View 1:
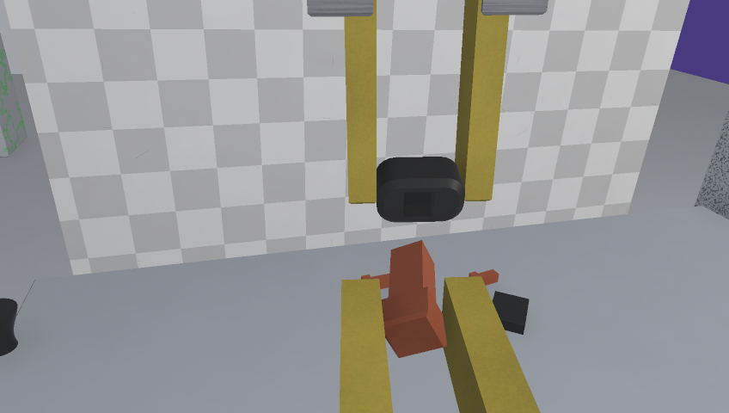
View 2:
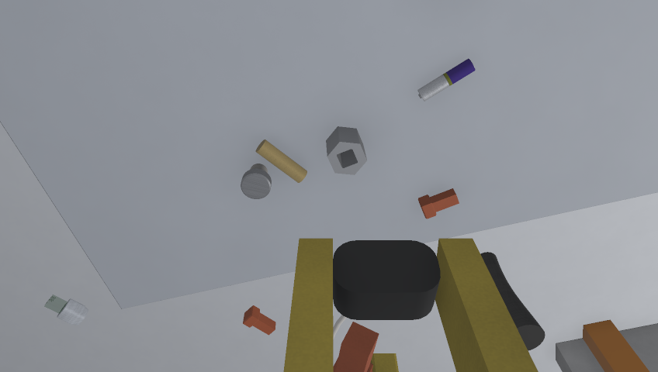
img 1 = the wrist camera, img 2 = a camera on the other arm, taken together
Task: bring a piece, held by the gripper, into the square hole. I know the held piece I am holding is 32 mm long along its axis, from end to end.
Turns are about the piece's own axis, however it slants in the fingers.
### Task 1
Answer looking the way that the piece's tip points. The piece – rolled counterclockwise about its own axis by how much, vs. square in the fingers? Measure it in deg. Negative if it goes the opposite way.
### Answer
26
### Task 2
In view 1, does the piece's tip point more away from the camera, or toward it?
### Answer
Away
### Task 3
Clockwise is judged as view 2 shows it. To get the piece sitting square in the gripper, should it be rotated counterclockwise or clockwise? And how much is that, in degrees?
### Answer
26 deg counterclockwise
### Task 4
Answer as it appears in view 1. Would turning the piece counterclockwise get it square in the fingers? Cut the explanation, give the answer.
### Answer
No
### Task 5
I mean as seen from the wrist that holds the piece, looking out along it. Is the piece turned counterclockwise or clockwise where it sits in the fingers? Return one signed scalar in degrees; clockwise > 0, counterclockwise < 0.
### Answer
-26
